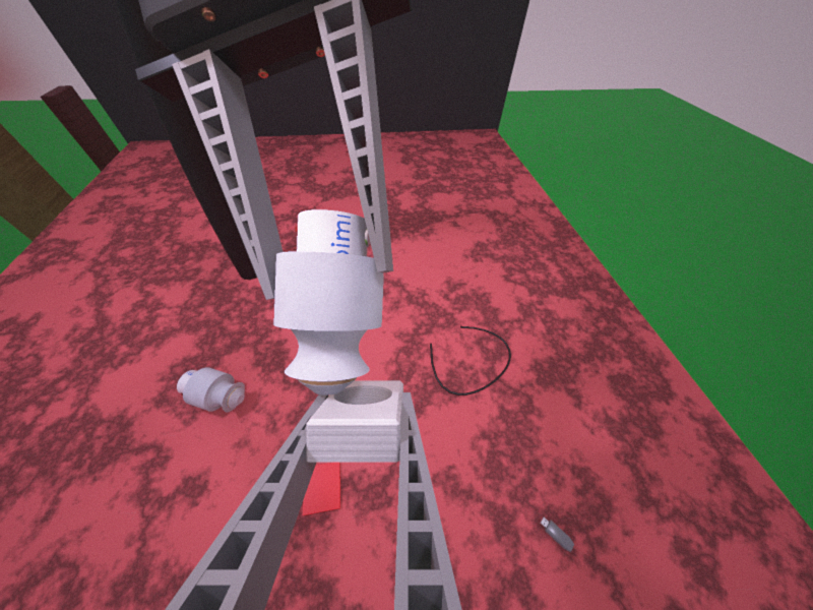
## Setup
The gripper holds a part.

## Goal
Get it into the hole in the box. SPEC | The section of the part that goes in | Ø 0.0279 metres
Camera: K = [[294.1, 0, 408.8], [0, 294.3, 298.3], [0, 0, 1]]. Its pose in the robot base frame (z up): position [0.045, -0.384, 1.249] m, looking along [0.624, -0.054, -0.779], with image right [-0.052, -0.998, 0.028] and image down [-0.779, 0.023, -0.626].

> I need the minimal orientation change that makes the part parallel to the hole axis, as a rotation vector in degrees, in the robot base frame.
[-1, 0, 2]

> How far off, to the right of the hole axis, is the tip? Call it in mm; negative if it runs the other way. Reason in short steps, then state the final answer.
Tip at [327, 390], hole at [363, 394]
Gap along the axis ≈ 1.6 mm
Pushed straight in, it lands at [327, 393]
Its miss has a component of 35.8 px to the left
Scale that way ≈ 2.07 px/mm
Offset = 35.8 / 2.07 = 17.3 mm
=> -17.3

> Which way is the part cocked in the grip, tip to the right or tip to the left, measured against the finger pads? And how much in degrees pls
15° left

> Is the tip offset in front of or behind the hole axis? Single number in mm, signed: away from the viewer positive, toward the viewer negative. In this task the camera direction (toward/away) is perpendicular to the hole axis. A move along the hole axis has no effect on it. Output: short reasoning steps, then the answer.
Tip at [327, 390], hole at [363, 394]
Gap along the axis ≈ 1.6 mm
Pushed straight in, it lands at [327, 393]
Its miss has a component of 2.6 px away from the viewer
Scale that way ≈ 0.65 px/mm
Offset = 2.6 / 0.65 = 4.0 mm
=> 4.0

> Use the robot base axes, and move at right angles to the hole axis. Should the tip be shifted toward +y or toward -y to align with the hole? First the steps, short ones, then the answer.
Move to the right ≈ 17.3 mm, along [0.08, -0.99, -0.14]
Move away from the viewer ≈ -4.0 mm, along [0.63, 0.16, -0.76]
y: 17.3 × -0.99 + -4.0 × 0.16 = -17.8 mm
=> -y

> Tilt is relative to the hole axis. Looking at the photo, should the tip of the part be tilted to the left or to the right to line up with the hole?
To the right.

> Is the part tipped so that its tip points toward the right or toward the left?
Its tip points toward the left.

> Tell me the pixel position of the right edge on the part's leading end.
[341, 390]

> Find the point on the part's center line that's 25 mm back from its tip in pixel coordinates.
[329, 340]

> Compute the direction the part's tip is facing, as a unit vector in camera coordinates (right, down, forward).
[-0.04, 1.00, 0.01]

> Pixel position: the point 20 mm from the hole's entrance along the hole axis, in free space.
[363, 353]

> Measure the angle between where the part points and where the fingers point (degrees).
16

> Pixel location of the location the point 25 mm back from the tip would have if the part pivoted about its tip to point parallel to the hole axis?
[327, 340]
